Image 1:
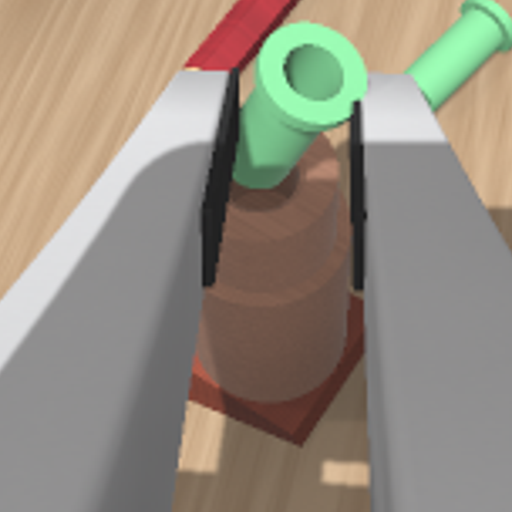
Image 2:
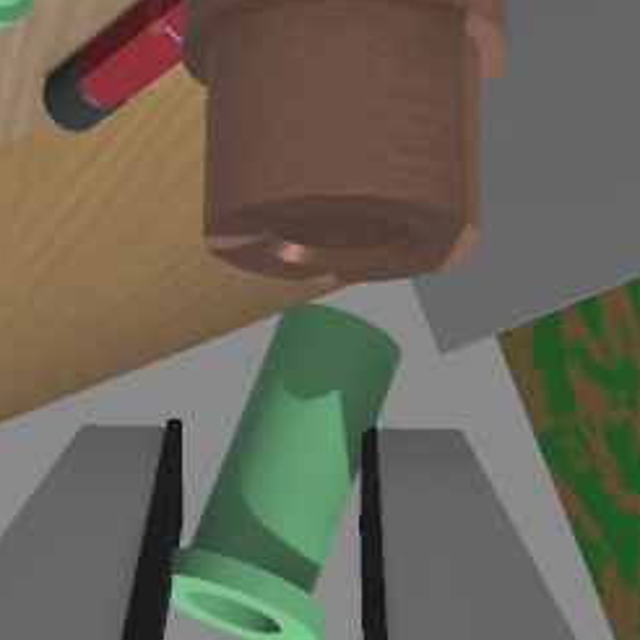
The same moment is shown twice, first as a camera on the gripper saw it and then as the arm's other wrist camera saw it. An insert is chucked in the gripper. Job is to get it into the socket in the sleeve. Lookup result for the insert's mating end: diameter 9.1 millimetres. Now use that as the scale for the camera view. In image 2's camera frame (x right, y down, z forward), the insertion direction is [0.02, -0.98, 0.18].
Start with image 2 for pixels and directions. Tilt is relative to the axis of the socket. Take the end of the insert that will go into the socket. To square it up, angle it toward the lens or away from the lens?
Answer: Toward the lens
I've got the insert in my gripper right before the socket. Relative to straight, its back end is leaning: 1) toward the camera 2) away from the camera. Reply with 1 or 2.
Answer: 1
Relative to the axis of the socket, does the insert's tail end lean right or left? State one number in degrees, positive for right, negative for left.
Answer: -19
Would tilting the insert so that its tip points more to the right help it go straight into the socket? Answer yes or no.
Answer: no
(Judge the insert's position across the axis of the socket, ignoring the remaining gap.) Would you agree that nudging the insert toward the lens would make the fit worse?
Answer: Yes
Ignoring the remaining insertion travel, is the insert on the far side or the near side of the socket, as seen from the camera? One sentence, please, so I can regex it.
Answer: It is on the near side.
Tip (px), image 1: (255, 154)
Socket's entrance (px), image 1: (259, 171)
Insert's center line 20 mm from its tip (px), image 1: (308, 80)
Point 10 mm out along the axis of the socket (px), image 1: (256, 128)
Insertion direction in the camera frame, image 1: [0.03, 0.55, 0.84]
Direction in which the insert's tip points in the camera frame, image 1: [-0.30, 0.42, 0.86]
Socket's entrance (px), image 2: (340, 241)
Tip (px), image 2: (341, 335)
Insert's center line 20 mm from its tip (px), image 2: (243, 589)
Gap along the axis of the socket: 7.8 mm
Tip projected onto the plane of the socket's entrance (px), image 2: (342, 230)
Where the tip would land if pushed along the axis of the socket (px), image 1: (257, 187)
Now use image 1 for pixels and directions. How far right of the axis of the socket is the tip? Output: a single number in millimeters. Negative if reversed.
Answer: -0.4
